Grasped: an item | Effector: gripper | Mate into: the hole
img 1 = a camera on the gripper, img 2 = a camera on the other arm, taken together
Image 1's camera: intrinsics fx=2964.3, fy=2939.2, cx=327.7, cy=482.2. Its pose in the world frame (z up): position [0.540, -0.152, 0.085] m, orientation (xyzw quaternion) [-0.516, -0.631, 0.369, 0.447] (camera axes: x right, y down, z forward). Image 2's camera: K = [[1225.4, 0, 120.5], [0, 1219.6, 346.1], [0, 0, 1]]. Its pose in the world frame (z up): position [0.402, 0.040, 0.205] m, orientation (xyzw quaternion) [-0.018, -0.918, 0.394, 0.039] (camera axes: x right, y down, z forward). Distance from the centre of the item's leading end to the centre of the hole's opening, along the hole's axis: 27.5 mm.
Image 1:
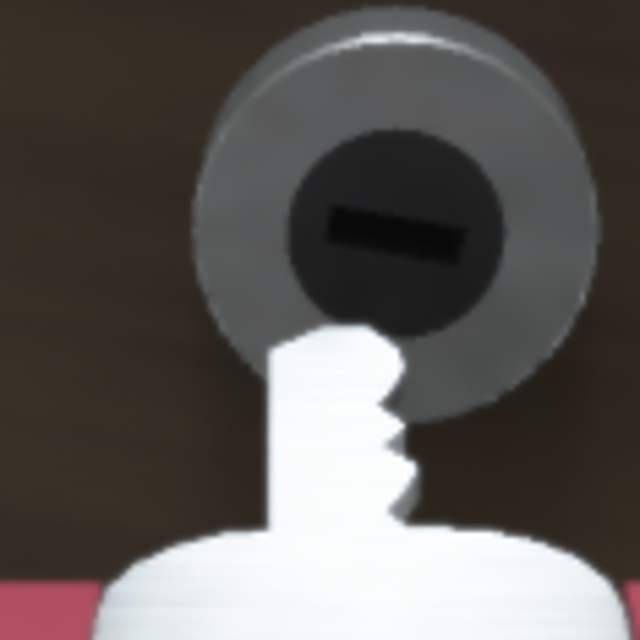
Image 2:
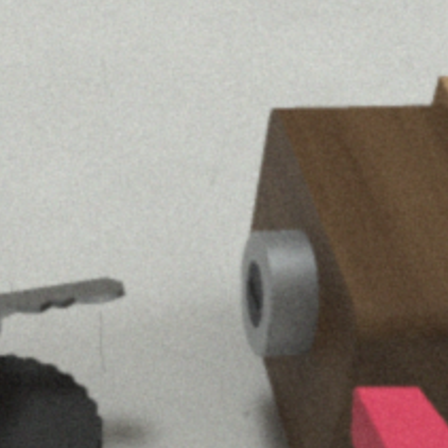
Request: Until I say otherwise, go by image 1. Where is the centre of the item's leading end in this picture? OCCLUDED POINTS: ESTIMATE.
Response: (344, 343)

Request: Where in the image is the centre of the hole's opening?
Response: (395, 235)

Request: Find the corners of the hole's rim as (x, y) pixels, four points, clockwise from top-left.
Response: (331, 204), (466, 228), (459, 266), (324, 242)

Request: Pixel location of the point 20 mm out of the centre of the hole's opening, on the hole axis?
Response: (399, 320)

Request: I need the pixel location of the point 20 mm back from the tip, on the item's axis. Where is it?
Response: (352, 501)

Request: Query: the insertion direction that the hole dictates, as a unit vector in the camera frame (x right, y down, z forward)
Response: [0.01, -0.33, 0.94]

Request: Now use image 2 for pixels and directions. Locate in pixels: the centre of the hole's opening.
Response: (254, 294)

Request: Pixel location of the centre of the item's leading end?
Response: (123, 288)

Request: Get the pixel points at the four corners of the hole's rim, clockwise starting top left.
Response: (251, 276), (259, 303), (258, 313), (249, 285)

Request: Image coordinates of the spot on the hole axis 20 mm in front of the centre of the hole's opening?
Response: (161, 298)

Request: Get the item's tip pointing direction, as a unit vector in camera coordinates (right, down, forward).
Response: [0.98, -0.16, 0.09]

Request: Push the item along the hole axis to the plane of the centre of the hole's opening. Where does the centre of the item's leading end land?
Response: (251, 283)

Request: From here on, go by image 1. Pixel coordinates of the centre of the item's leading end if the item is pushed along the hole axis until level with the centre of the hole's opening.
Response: (346, 223)

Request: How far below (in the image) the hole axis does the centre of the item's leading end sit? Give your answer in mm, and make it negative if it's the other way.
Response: -0.8

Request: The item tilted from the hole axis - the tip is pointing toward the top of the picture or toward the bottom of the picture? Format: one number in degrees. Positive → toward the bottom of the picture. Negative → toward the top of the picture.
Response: -7

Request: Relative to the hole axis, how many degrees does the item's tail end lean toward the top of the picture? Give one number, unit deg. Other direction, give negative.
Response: -7

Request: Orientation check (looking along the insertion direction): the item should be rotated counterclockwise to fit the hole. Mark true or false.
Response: False

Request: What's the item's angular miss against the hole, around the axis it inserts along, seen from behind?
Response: 11 degrees counterclockwise

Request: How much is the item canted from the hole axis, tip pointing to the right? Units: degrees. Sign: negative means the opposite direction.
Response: -1
